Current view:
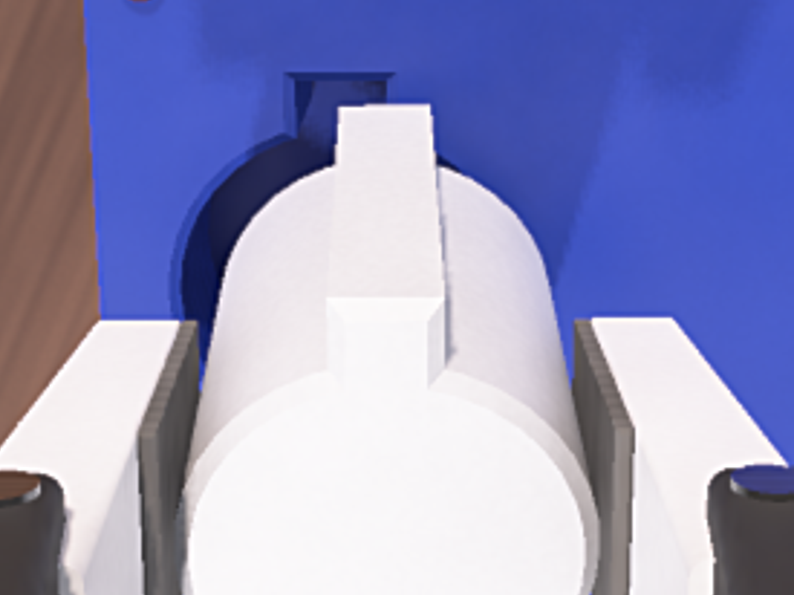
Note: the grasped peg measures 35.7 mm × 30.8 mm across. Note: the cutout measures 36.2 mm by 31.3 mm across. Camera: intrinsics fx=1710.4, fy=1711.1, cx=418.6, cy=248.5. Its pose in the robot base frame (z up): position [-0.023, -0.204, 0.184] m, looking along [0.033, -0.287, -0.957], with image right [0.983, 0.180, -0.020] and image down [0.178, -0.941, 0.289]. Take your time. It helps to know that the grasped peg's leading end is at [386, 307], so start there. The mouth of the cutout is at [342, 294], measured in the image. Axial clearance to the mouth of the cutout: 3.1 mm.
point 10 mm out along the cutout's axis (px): [335, 329]
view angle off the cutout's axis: 19°
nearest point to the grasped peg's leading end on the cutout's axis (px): [340, 304]
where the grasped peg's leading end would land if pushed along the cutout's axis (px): [387, 296]
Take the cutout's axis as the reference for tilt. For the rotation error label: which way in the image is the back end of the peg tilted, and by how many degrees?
Right, 3°
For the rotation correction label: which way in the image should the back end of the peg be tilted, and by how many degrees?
Left, 3°
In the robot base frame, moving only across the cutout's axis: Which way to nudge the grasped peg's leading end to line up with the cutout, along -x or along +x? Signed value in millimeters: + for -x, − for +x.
+4
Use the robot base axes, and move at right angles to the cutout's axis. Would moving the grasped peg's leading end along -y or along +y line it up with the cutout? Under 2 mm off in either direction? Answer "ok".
ok
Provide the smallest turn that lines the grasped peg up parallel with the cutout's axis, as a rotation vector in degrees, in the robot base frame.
[-6, -4, 0]
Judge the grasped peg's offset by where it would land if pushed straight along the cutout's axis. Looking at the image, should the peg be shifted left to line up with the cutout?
Yes
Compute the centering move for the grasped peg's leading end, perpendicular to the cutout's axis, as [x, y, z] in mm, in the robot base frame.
[-4.3, -0.6, 0.0]
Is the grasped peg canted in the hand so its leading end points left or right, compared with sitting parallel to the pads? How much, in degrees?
0°
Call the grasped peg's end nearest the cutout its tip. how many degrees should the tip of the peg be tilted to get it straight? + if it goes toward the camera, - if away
-7°
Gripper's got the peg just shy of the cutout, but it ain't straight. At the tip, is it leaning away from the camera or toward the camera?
Toward
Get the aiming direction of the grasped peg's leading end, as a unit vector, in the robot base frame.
[-0.06, 0.11, -0.99]
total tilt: 7°
